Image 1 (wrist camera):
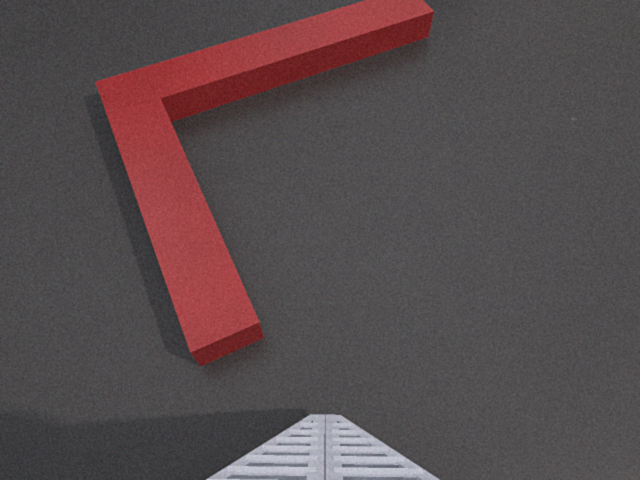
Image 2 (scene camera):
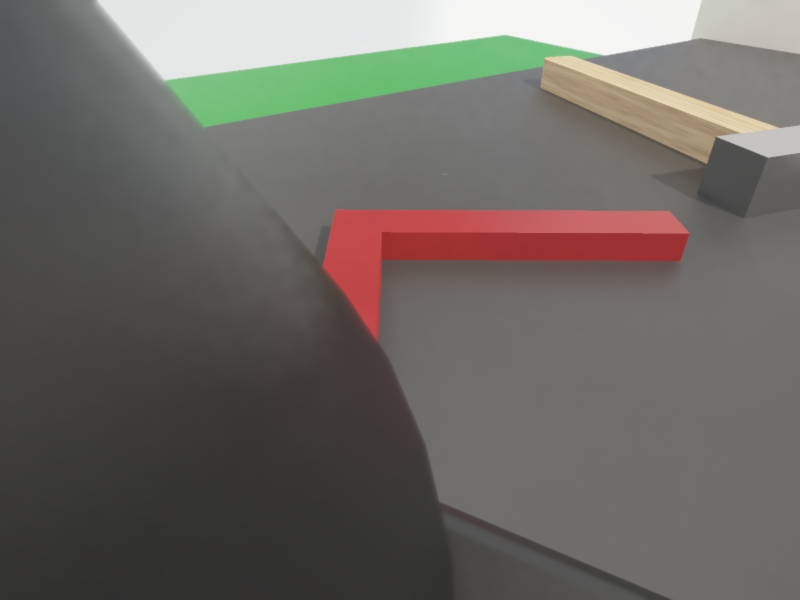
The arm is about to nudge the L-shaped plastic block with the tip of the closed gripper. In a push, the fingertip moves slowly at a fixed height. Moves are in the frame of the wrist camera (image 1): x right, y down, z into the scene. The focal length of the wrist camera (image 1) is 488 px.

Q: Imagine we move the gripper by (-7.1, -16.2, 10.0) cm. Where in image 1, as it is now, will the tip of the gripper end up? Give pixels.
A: (172, 6)

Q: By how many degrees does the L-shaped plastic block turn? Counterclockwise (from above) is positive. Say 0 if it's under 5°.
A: -26

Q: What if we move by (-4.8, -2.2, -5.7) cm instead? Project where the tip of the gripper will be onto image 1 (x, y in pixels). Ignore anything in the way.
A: (10, 436)
